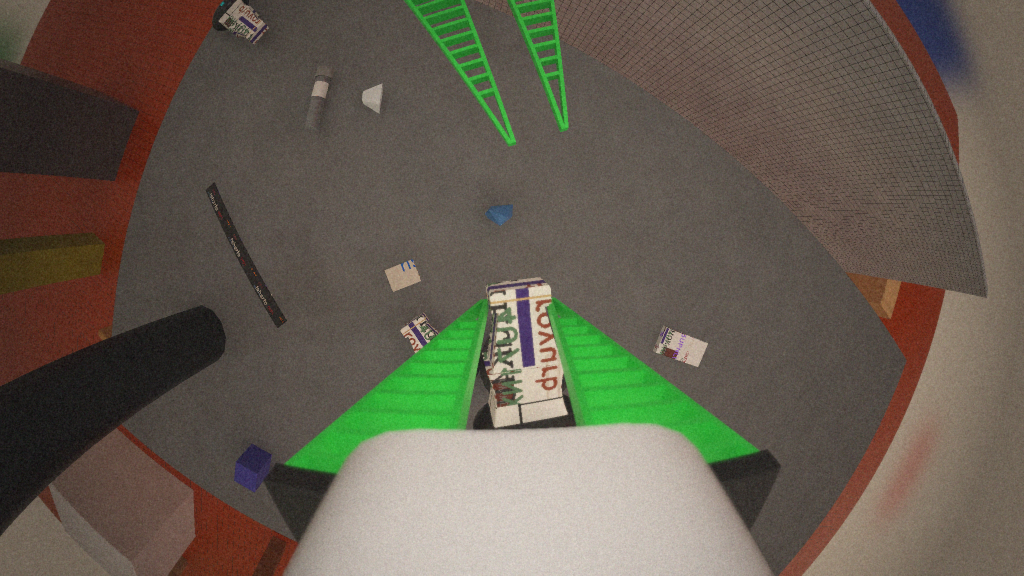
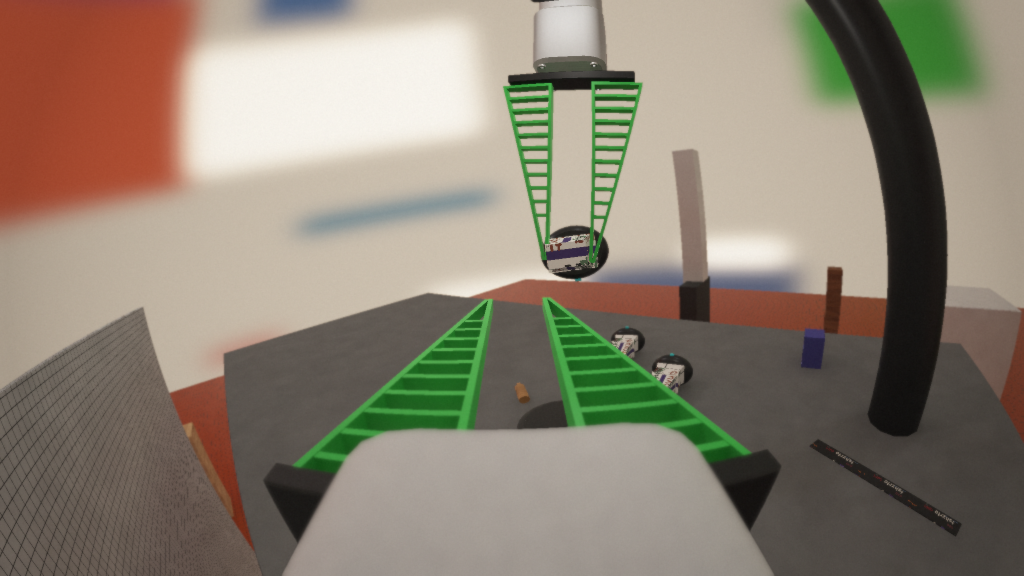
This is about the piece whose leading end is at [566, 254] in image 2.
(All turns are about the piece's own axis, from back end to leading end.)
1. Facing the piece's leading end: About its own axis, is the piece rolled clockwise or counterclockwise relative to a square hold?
Counterclockwise
